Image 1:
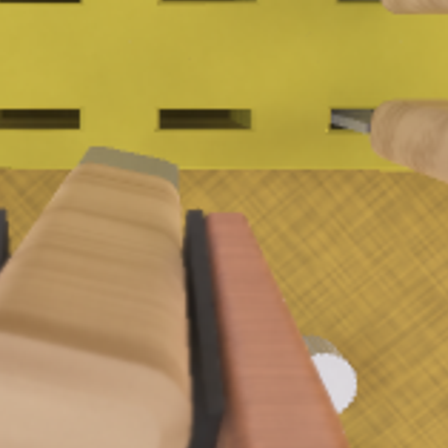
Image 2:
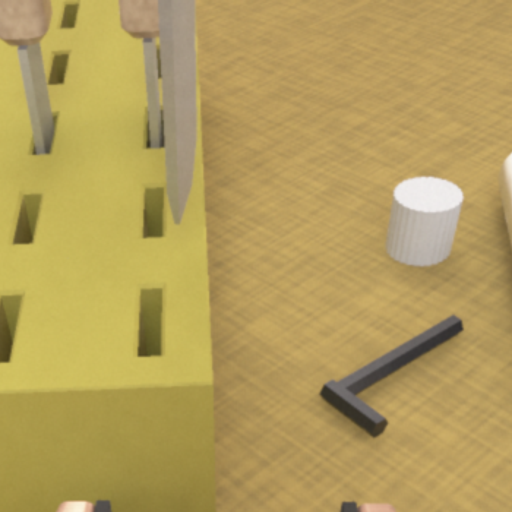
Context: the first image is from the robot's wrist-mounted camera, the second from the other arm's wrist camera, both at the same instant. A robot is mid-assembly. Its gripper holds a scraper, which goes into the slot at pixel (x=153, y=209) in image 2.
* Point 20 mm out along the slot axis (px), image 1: (217, 127)
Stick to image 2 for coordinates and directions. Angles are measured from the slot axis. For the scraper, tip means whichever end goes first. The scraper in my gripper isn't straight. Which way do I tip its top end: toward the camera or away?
Away from the camera.
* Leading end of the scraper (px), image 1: (134, 155)
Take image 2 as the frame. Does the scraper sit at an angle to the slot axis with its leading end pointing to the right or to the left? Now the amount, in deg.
1 degree left
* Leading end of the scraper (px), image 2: (183, 203)
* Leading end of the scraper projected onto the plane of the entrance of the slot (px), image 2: (185, 249)
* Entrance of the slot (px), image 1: (205, 119)
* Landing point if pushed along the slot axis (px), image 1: (131, 150)
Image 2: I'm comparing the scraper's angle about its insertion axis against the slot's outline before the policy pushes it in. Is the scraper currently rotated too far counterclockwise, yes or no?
No.
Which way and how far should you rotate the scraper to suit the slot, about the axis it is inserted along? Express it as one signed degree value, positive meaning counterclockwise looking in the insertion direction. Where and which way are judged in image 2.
+11°
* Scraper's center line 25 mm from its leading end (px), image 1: (128, 174)
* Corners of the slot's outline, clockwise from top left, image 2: (144, 185), (163, 184), (162, 235), (142, 236)
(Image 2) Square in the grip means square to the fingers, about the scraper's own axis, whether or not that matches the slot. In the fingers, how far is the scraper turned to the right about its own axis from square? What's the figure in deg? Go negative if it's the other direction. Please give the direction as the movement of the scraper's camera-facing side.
-11
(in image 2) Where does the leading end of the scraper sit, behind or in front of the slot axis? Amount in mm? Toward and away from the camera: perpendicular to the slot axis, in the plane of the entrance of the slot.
15.8 mm in front
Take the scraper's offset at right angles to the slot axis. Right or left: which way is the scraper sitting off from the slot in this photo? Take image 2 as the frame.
right
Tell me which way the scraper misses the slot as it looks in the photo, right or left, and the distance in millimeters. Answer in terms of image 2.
Right, 6.0 millimeters
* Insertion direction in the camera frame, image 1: [0.05, -0.20, 0.98]
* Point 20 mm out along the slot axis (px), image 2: (145, 111)
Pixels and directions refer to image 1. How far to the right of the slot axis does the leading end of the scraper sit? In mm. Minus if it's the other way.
-15.6
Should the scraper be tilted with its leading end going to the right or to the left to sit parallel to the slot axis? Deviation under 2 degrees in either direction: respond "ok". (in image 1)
Left
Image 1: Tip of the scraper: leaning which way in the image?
Right
